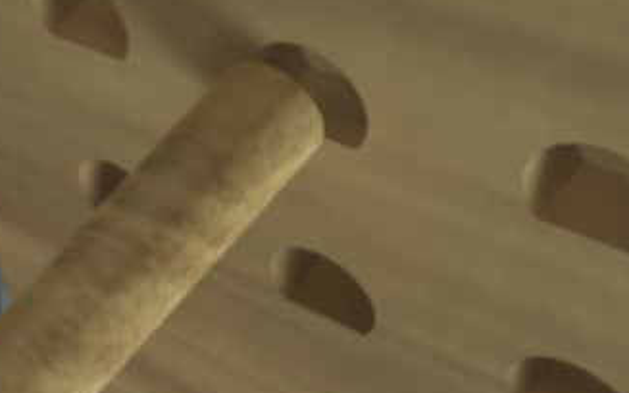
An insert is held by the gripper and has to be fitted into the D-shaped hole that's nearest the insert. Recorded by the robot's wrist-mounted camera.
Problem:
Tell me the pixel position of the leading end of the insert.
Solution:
(271, 107)
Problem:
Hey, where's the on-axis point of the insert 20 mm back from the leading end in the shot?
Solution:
(81, 318)
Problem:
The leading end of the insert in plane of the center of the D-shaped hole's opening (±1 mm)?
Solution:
Yes
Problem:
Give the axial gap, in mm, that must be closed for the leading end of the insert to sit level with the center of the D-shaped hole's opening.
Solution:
0 mm
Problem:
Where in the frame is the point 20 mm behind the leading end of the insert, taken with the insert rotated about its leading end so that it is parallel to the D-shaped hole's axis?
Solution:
(77, 308)
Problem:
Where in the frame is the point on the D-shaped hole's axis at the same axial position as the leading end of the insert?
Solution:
(303, 102)
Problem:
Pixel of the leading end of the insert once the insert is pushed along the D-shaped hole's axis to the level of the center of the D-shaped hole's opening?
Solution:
(274, 105)
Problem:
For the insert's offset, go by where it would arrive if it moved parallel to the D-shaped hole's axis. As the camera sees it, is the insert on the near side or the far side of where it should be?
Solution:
the far side
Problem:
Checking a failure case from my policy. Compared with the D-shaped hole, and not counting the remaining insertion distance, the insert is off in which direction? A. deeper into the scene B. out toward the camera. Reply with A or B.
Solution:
A
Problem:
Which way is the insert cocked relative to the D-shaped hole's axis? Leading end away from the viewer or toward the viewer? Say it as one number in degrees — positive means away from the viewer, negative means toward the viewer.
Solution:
-2
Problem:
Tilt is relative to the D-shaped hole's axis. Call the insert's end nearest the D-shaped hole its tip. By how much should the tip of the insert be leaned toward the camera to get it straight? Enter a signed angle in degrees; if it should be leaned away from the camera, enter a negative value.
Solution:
-2°
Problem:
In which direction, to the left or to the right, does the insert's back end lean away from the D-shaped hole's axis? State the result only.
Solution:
Right
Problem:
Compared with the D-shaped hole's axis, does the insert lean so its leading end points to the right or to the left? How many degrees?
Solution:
Left, 2°
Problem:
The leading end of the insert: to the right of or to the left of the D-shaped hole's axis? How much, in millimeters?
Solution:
Left, 1 mm
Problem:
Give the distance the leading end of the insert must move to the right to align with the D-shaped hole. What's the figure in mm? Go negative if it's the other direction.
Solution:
1
